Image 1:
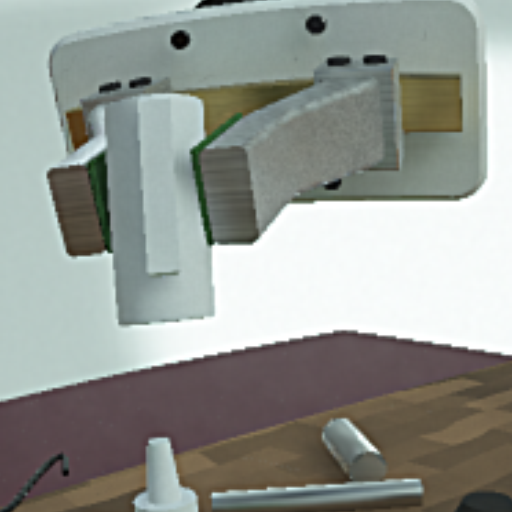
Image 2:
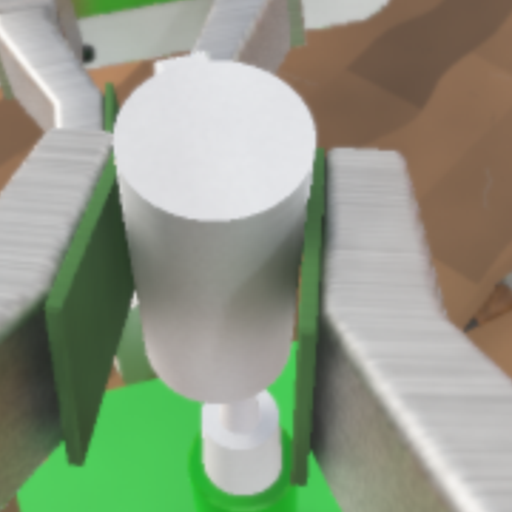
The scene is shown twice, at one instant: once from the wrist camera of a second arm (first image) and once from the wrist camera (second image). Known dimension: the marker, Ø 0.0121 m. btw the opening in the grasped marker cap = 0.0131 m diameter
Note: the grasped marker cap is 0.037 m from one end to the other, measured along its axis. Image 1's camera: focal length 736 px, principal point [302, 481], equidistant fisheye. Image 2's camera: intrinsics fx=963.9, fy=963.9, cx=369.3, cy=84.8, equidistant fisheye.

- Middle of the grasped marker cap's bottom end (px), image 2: [218, 337]
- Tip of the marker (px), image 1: [158, 440]
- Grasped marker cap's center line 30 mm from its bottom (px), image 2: [214, 184]
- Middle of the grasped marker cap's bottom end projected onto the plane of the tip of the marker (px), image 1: [176, 431]
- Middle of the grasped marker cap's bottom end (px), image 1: [167, 320]
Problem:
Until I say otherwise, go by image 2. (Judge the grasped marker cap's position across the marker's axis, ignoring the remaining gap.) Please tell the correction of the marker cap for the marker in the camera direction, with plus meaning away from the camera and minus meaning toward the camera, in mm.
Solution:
+5.2 mm
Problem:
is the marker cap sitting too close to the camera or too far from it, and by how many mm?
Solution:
too close to the camera, 5.2 mm
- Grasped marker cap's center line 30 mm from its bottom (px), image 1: [155, 145]
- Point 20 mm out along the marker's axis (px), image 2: [233, 296]
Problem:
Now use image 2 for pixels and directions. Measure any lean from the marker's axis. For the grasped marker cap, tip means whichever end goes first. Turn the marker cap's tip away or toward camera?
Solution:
toward
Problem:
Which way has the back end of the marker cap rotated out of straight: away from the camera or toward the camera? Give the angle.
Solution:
Toward the camera, 5°
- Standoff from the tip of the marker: 19.5 mm
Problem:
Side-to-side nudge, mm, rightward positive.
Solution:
2.0 mm
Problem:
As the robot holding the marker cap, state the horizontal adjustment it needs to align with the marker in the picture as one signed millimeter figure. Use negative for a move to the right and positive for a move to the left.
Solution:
-2.0 mm
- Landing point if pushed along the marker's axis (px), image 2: [225, 415]
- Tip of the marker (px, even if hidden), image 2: [237, 380]
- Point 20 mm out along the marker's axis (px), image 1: [147, 323]
